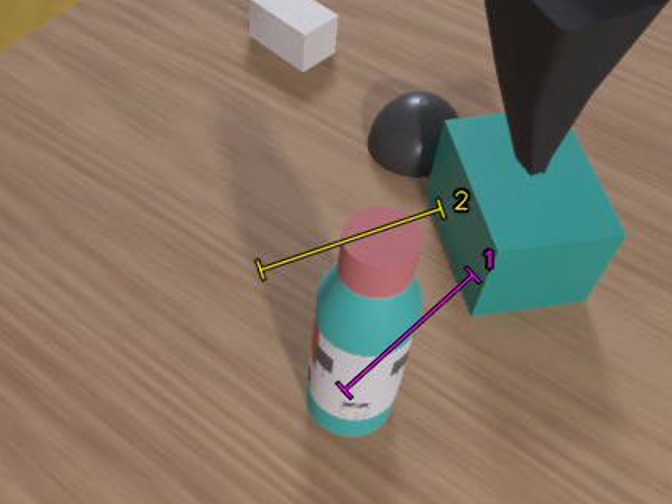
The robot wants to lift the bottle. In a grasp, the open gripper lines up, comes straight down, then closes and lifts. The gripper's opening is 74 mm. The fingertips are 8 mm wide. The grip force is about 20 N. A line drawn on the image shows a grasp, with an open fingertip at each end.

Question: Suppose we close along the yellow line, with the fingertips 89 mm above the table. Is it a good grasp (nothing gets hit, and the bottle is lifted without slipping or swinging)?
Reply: No.
